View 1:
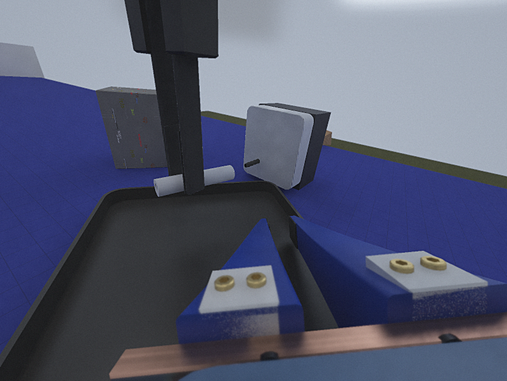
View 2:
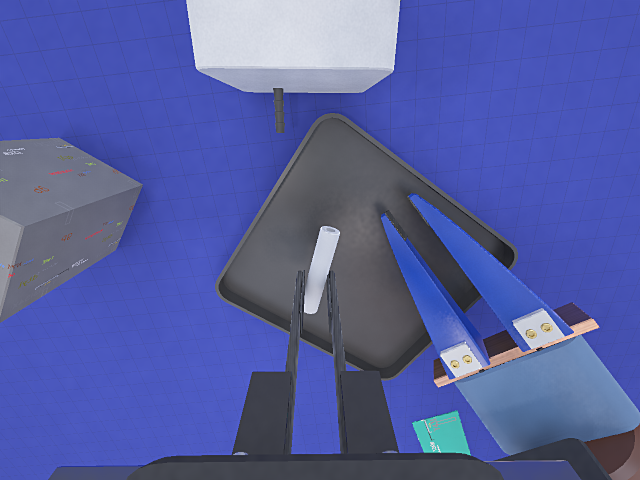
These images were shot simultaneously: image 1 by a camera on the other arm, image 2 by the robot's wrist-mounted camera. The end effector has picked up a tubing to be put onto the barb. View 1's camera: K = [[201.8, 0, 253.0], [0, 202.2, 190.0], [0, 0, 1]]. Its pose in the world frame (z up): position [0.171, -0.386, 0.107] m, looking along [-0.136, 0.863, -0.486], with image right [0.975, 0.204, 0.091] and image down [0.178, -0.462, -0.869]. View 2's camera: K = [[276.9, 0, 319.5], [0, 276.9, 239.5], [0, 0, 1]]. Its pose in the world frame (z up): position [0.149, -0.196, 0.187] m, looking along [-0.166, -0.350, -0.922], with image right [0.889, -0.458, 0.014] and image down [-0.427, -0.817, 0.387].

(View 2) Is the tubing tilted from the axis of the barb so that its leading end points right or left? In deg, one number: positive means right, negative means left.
14

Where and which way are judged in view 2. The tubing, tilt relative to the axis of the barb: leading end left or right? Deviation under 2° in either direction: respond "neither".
right

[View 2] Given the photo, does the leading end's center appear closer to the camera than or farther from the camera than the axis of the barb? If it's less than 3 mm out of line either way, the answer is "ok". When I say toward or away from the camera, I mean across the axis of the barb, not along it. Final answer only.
closer

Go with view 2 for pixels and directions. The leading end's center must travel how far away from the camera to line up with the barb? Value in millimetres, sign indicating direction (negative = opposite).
17

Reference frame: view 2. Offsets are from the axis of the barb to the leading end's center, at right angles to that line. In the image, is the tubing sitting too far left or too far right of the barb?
Right
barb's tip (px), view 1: (245, 165)
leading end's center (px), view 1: (231, 172)
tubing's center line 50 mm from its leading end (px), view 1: (163, 186)
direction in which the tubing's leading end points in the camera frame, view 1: [0.80, -0.23, 0.56]
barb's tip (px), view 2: (280, 133)
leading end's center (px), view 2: (330, 229)
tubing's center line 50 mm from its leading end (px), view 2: (310, 302)
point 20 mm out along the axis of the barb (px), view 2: (282, 170)
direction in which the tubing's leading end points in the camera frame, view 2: [0.24, -0.90, -0.37]
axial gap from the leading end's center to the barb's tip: 50 mm
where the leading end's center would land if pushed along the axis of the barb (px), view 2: (332, 134)
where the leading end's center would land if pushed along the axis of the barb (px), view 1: (268, 158)

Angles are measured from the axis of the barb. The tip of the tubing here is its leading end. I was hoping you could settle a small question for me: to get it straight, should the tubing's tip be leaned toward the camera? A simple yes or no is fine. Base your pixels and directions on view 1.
No
